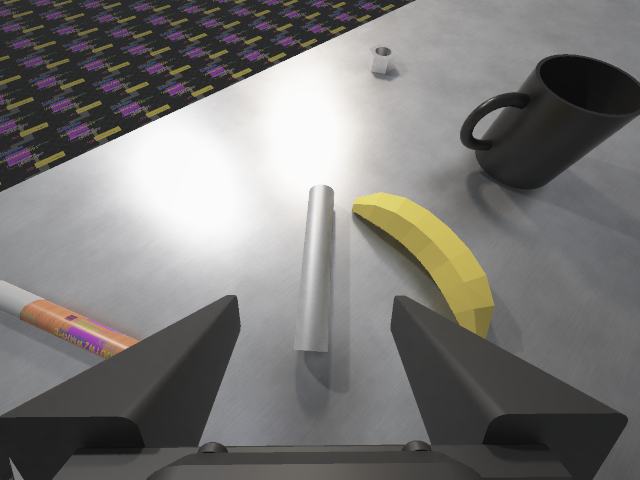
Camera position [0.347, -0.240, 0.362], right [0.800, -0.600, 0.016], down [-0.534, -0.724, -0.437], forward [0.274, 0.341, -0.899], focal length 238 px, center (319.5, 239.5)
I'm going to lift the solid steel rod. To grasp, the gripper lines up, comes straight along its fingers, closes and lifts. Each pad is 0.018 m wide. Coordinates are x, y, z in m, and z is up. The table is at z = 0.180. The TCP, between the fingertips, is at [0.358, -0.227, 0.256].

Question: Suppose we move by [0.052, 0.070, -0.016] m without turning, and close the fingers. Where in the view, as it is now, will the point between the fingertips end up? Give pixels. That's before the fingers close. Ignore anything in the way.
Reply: [316, 178]

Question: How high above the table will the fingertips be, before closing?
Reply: 0.059 m

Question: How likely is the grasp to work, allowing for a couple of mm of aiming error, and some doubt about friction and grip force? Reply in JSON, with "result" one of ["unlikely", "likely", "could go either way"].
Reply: {"result": "unlikely"}

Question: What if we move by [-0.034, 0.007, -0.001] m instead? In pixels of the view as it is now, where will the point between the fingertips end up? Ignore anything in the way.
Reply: [238, 351]

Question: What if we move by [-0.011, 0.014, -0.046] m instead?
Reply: [287, 317]

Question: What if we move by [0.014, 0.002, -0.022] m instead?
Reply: [335, 299]

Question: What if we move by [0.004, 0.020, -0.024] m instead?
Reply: [299, 285]

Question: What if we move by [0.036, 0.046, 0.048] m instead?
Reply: [321, 122]

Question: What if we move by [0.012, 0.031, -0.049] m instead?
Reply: [302, 275]

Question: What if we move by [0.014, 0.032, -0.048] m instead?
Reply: [304, 271]

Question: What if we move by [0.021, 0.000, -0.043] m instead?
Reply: [343, 302]
